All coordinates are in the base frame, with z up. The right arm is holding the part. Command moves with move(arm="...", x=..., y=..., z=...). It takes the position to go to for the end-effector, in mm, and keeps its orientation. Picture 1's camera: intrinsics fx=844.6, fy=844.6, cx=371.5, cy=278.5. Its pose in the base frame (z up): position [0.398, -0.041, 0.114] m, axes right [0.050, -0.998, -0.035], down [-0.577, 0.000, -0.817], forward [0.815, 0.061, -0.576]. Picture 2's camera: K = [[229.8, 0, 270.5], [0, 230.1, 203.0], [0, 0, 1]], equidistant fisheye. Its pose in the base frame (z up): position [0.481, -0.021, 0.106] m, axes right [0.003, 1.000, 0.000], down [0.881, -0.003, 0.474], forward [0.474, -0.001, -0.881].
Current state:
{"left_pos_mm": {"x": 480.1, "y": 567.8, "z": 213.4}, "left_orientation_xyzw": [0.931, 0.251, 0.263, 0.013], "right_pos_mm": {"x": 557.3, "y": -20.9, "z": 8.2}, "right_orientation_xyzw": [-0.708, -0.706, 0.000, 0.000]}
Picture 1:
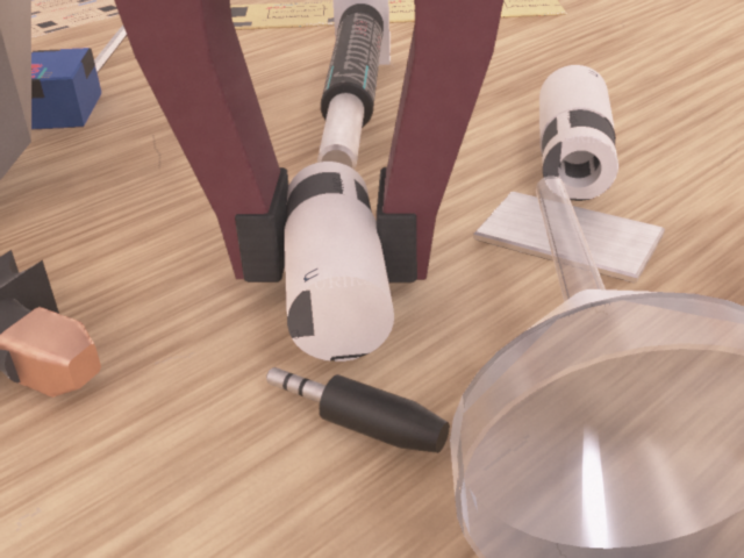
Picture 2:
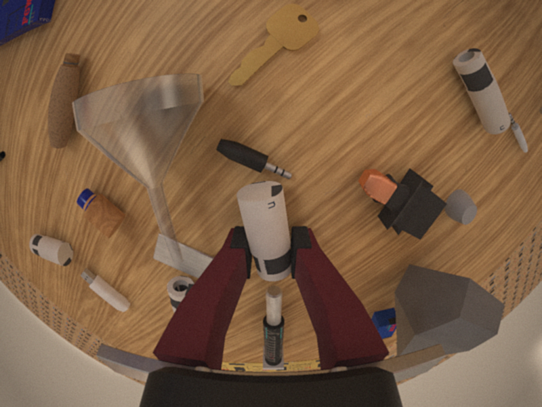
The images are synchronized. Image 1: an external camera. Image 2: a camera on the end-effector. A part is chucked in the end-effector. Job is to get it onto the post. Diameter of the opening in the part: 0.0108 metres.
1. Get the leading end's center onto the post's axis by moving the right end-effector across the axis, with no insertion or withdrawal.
move(arm="right", x=557.3, y=-21.1, z=5.9)
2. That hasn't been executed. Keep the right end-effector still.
move(arm="right", x=557.3, y=-20.9, z=8.2)
